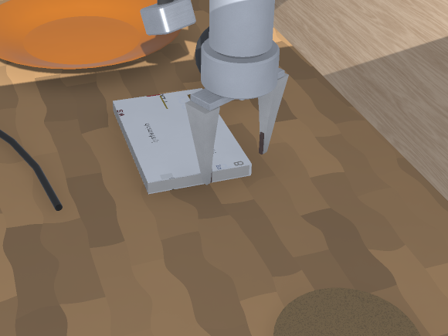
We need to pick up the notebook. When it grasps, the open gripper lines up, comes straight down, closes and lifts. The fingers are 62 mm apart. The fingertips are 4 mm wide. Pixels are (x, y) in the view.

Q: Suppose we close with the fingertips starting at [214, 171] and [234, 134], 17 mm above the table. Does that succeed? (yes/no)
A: no
